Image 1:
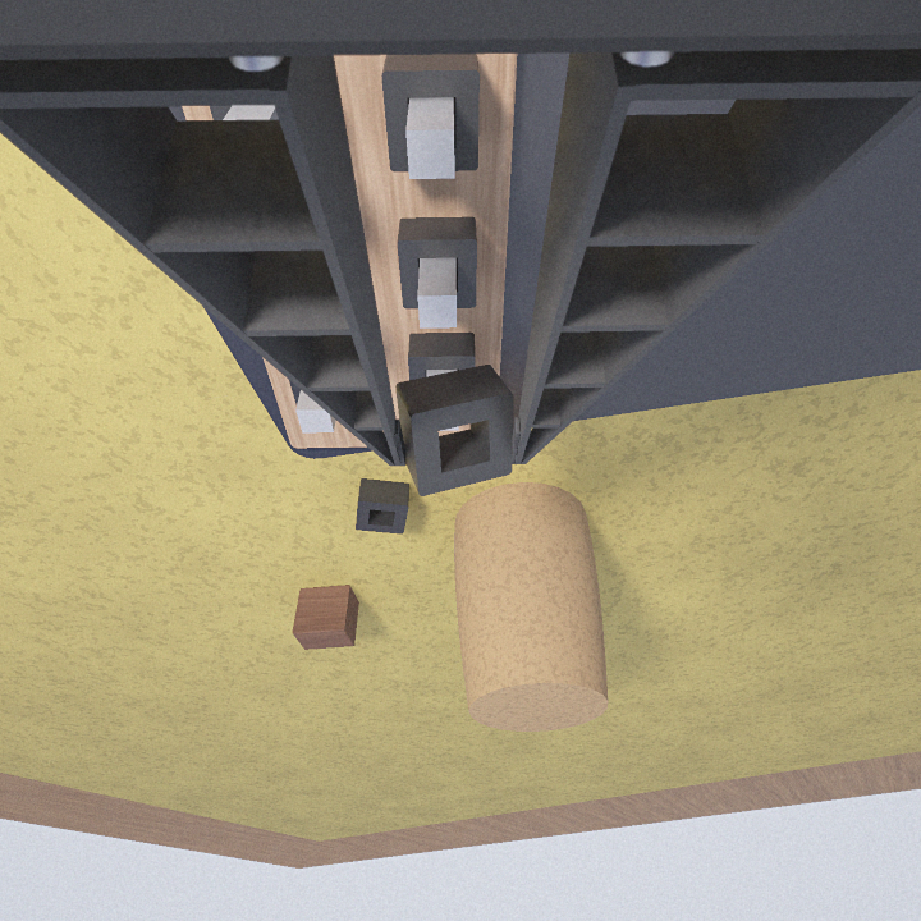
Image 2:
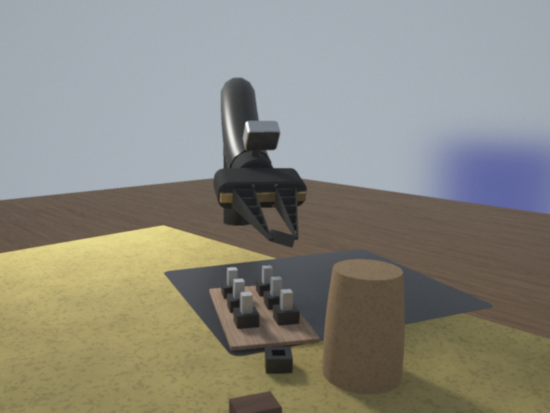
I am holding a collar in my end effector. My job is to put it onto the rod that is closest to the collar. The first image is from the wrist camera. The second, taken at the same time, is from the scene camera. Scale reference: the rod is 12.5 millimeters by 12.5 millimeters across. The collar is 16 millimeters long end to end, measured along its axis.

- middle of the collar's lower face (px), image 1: (446, 414)
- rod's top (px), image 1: (437, 312)
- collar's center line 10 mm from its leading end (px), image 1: (457, 434)
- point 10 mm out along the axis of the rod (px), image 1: (437, 330)
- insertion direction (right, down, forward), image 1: [-0.01, -0.75, 0.66]
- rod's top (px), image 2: (276, 278)
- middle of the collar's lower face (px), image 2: (279, 244)
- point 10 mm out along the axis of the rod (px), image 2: (276, 270)
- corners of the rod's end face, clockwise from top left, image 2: (270, 276), (279, 276), (282, 279), (272, 280)
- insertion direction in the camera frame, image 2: [-0.02, 0.98, 0.19]
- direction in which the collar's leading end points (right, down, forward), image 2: [-0.28, 0.96, -0.06]
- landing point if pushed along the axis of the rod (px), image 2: (279, 278)
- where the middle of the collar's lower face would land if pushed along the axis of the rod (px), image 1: (446, 317)
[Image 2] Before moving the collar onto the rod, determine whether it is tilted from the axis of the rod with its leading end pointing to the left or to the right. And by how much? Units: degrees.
15° left
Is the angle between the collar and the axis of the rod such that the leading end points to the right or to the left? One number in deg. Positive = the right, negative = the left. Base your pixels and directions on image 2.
-15
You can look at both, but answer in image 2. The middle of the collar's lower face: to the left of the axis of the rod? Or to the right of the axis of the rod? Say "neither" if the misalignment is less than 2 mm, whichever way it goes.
right
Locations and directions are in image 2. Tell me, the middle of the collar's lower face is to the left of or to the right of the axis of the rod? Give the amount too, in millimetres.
3.4 mm right
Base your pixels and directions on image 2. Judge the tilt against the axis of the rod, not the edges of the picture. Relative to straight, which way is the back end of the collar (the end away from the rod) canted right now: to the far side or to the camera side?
Far side
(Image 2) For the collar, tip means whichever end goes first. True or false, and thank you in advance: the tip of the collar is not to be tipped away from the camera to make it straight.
False
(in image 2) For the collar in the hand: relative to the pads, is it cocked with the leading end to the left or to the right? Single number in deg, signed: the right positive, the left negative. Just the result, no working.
-18
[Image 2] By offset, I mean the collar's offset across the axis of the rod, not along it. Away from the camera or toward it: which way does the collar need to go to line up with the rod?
away
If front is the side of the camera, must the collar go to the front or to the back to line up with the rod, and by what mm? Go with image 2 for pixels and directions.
To the back, 1.2 mm.
